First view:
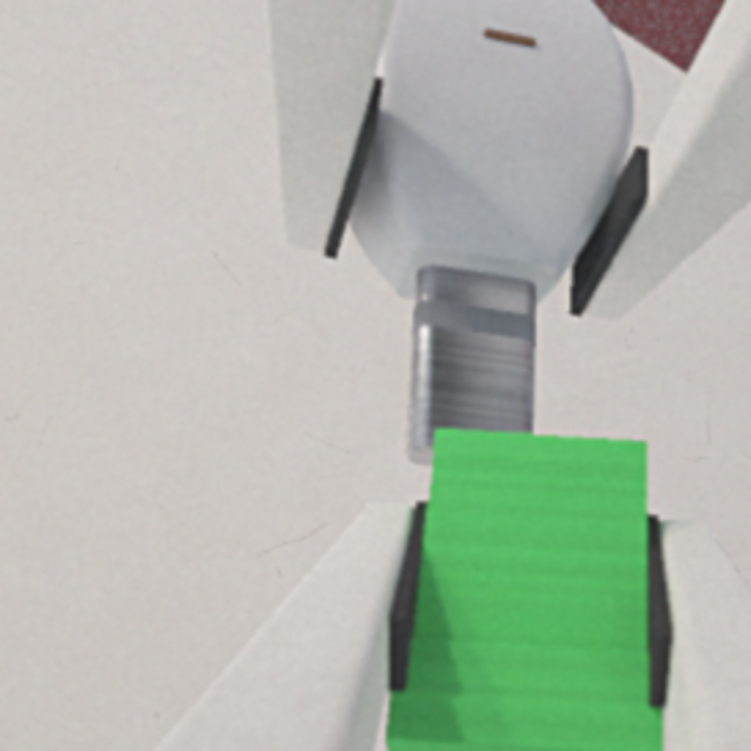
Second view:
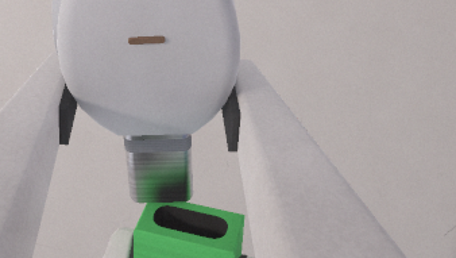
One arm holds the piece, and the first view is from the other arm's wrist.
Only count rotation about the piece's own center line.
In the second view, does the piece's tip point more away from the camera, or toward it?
away
